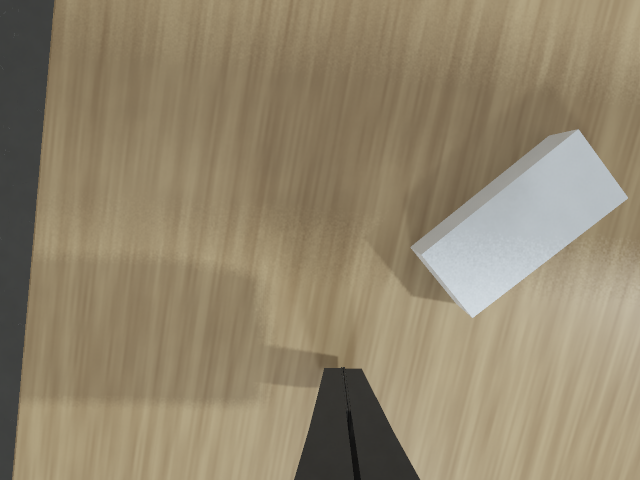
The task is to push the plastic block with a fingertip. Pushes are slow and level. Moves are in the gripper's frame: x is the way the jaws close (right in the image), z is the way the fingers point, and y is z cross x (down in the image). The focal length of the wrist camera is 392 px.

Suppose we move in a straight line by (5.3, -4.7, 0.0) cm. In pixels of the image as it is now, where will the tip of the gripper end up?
(489, 266)

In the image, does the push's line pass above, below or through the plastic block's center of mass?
Below it

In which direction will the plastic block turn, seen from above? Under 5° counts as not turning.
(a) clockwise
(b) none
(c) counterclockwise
c

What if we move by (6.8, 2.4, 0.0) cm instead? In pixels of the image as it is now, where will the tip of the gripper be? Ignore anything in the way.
(512, 443)

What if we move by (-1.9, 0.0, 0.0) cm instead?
(294, 382)

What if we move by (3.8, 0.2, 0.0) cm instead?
(441, 389)

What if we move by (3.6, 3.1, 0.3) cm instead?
(429, 455)
